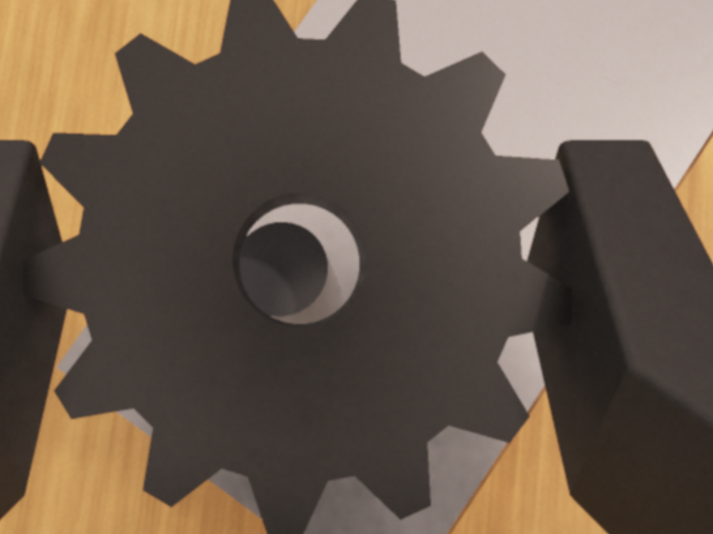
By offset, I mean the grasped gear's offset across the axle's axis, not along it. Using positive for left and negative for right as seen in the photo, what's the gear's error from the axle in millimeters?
-3.0 mm
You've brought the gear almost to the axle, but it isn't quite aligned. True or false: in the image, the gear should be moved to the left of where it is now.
True
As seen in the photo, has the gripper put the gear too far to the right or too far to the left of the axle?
It has put it too far to the right.
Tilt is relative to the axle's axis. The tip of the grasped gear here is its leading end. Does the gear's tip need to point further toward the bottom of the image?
Yes
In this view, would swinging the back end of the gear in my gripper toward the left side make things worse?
No
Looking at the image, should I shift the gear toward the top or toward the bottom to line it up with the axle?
Shift it toward the top of the image.
